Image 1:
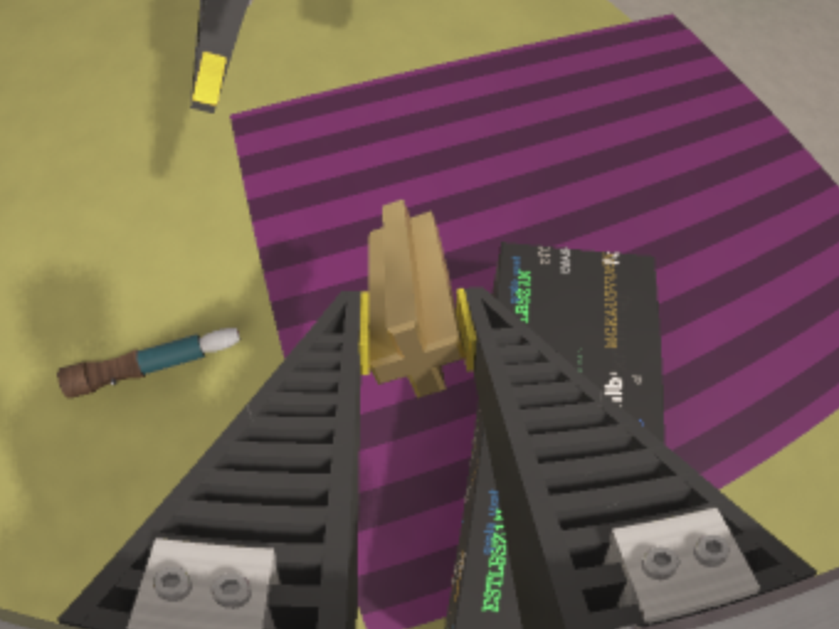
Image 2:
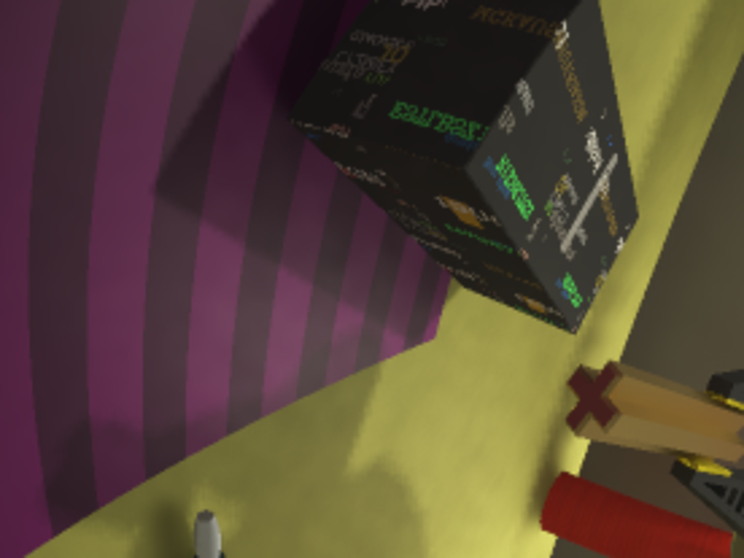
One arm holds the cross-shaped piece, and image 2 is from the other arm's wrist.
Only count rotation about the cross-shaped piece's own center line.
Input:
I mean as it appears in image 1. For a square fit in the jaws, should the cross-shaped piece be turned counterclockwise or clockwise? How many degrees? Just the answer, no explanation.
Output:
clockwise, 19°
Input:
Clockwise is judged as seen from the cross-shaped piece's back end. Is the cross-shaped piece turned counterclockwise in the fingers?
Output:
yes
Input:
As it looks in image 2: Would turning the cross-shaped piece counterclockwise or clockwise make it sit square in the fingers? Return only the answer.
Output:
counterclockwise
